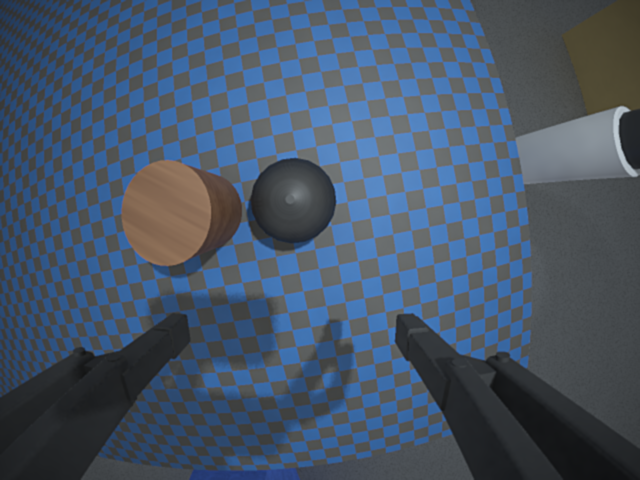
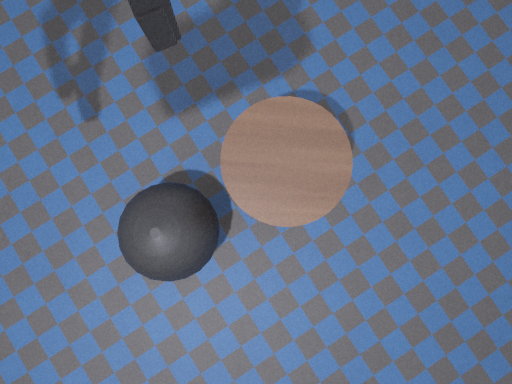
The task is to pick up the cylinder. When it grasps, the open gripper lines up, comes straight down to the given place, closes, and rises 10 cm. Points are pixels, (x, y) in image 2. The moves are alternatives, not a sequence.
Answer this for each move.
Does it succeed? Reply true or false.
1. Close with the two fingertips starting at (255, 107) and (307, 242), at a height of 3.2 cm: true
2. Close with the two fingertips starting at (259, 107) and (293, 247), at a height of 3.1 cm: true
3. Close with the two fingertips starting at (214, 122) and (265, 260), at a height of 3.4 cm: false
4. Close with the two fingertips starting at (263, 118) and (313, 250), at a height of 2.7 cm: true
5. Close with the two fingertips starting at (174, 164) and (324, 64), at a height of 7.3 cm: false
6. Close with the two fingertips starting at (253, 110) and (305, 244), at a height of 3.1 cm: true
